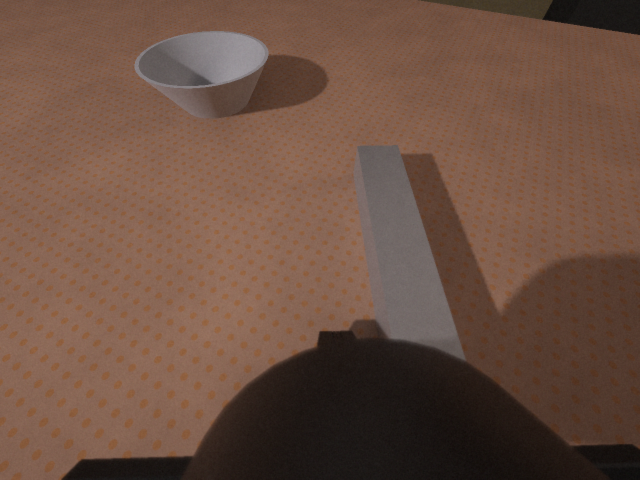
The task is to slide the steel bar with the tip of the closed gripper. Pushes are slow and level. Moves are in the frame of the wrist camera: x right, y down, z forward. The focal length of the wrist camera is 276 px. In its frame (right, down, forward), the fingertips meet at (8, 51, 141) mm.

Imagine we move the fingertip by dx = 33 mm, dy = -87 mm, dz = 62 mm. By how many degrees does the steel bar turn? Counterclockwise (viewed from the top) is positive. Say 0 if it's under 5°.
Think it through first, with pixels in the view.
The push goes from (335, 339) to (375, 189).
In the view, it goes mostly up.
The center of mass is at (396, 255).
The push's line passes left of the center of mass.
Pushing up, left of the center of mass, turns it clockwise.
Answer: -6
